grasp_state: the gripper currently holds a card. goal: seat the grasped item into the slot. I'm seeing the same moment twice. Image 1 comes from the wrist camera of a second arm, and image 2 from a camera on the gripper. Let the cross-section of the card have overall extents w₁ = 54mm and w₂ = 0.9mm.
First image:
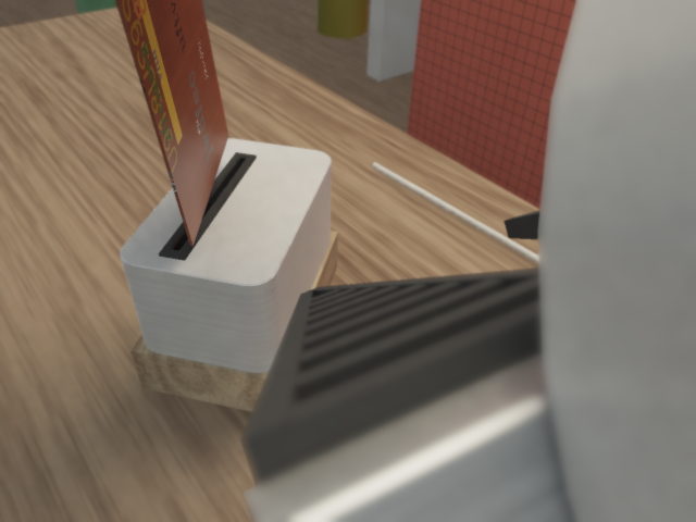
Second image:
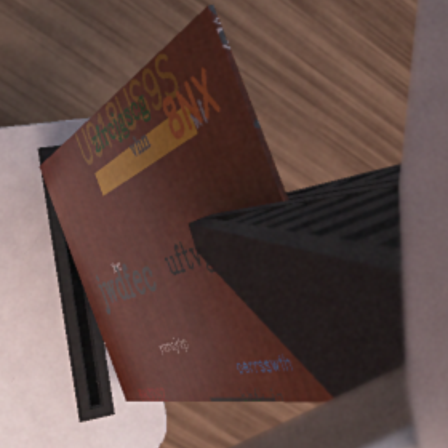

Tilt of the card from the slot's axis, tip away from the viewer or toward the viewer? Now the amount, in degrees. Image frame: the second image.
away, 1°

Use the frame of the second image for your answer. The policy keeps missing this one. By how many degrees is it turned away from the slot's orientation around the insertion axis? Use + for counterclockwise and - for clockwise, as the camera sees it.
10°

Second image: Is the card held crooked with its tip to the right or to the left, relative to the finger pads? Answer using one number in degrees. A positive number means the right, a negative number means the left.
-1
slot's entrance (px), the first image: (213, 197)
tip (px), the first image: (211, 186)
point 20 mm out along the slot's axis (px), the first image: (205, 143)
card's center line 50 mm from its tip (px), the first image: (175, 38)
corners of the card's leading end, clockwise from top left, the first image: (225, 139), (228, 139), (194, 242), (191, 242)
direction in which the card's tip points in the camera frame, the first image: [0.02, 0.68, 0.74]
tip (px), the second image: (83, 282)
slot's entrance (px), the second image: (77, 282)
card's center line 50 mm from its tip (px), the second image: (174, 245)
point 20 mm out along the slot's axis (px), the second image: (107, 283)
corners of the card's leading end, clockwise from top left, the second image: (41, 172), (44, 171), (127, 393), (123, 395)
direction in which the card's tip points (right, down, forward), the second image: [-0.33, 0.18, 0.93]
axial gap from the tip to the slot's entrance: 4.6 mm
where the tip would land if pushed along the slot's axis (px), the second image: (77, 282)
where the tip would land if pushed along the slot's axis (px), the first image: (213, 198)

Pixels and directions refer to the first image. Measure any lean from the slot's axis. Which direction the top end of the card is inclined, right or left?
It is inclined to the left.
